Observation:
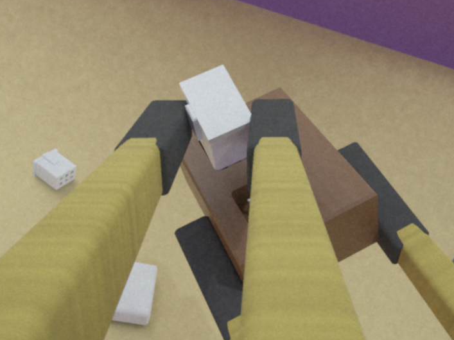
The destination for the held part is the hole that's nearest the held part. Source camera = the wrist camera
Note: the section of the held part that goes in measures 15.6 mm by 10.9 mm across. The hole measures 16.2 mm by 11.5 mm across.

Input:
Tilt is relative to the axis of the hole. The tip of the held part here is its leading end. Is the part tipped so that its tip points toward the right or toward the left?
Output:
Its tip points toward the left.
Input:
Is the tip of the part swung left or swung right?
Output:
It's swung left.
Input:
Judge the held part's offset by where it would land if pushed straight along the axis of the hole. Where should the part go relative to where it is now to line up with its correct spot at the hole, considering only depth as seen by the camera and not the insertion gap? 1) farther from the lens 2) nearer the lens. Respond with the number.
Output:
1
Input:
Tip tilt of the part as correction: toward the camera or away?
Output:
As correction, the tip should be tilted 19° toward the camera.
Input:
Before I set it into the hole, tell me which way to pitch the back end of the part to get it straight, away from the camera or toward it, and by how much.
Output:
Away from the camera by 19°
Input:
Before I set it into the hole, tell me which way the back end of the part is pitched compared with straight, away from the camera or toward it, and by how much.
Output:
Toward the camera by 19°
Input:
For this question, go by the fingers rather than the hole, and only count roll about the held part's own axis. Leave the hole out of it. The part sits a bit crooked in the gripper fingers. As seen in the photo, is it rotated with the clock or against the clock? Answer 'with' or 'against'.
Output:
against
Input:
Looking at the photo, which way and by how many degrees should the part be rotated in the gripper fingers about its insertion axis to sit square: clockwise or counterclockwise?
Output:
clockwise, 27°
